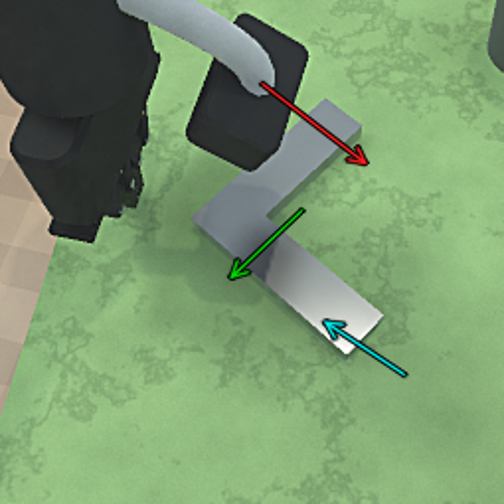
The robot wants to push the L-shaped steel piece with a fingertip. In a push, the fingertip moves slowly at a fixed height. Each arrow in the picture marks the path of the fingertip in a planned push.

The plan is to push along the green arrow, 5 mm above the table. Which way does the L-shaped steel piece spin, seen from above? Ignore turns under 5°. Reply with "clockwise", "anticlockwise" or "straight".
straight
